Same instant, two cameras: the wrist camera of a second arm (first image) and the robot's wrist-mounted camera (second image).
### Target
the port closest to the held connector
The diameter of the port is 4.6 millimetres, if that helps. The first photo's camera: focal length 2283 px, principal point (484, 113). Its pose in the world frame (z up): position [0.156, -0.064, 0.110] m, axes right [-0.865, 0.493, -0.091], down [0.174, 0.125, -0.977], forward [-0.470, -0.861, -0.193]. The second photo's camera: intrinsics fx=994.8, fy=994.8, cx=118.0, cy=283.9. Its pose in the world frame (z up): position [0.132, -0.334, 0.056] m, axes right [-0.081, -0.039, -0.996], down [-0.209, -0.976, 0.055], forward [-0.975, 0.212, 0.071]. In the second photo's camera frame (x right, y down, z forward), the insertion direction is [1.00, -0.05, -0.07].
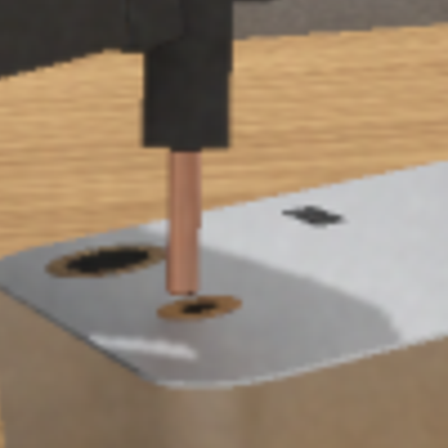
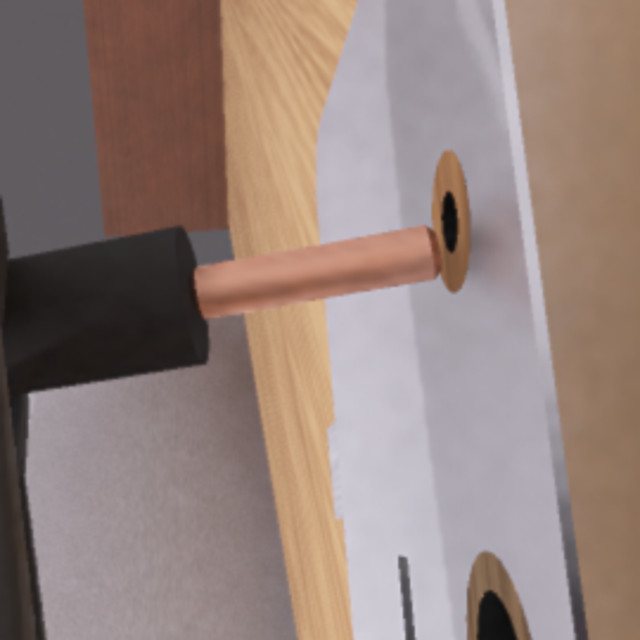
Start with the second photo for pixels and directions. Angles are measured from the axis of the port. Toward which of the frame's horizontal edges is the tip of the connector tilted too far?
Toward the top edge
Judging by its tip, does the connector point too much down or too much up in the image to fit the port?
up
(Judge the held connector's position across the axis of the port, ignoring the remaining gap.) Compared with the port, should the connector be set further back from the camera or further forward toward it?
Further back
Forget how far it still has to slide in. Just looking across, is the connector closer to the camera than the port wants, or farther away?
closer
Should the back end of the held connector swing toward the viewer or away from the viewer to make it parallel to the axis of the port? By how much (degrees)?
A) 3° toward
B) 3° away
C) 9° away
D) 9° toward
D
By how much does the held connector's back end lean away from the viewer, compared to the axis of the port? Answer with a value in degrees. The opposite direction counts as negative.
9
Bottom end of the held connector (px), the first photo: (182, 295)
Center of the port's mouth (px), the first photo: (199, 308)
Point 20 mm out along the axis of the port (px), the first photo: (179, 146)
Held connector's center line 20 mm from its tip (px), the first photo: (186, 130)
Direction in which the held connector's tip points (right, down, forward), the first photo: [-0.03, 1.00, 0.03]
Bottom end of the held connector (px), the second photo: (438, 250)
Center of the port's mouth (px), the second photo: (450, 221)
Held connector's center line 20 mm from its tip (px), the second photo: (167, 299)
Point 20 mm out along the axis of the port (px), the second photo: (176, 237)
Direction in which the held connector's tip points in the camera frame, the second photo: [0.96, -0.18, -0.23]
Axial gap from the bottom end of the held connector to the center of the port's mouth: 1.3 mm
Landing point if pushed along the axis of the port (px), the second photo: (457, 249)
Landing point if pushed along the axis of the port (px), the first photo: (183, 306)
